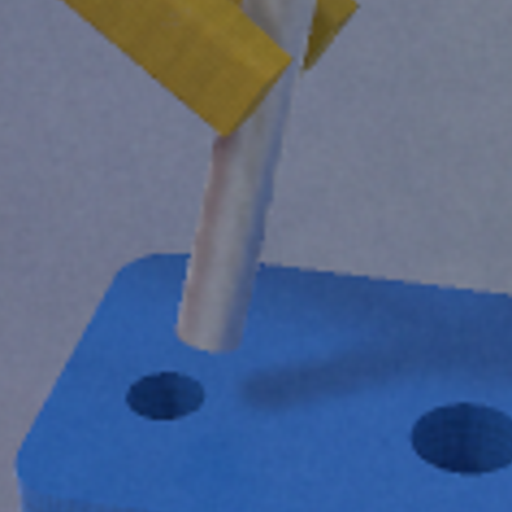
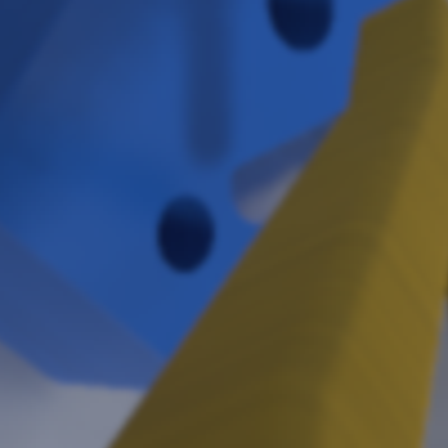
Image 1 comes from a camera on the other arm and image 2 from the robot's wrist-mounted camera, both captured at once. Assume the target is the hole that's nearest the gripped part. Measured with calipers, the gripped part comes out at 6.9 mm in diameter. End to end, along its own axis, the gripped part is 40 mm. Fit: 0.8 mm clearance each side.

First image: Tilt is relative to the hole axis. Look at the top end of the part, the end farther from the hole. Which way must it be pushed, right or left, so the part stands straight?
Left

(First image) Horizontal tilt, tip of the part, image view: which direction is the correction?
Right

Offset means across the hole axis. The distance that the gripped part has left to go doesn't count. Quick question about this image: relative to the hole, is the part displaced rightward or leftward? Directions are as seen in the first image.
It's displaced rightward.

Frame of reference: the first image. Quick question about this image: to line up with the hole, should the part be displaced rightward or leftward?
It should be displaced leftward.

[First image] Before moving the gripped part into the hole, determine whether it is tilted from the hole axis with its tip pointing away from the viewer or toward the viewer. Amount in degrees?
toward, 11°

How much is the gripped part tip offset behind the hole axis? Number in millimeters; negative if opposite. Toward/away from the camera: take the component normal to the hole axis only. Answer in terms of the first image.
-1.3

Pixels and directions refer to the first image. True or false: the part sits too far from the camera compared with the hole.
False

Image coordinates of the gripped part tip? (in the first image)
[208, 337]

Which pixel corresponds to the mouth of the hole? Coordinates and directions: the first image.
[165, 396]

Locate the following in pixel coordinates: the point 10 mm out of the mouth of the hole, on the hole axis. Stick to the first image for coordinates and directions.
[160, 317]

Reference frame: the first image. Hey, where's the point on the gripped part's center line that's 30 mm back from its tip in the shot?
[268, 54]

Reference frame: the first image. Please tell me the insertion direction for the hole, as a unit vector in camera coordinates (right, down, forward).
[0.00, 0.77, 0.64]

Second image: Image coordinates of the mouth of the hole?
[186, 233]

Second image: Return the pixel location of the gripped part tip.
[256, 192]

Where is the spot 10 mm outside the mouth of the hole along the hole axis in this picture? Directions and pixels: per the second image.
[250, 233]

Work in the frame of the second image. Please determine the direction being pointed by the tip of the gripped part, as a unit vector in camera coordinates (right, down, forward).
[-0.66, 0.42, 0.62]

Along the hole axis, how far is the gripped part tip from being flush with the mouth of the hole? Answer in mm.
8.2 mm

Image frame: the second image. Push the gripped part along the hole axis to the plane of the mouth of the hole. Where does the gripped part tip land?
[204, 194]

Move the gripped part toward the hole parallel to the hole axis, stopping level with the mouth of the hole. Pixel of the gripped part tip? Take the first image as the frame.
[210, 401]

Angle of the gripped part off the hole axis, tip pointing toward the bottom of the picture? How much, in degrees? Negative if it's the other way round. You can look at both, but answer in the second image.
+16

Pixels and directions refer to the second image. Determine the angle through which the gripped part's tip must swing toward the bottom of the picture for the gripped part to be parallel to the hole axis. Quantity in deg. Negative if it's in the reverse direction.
-16
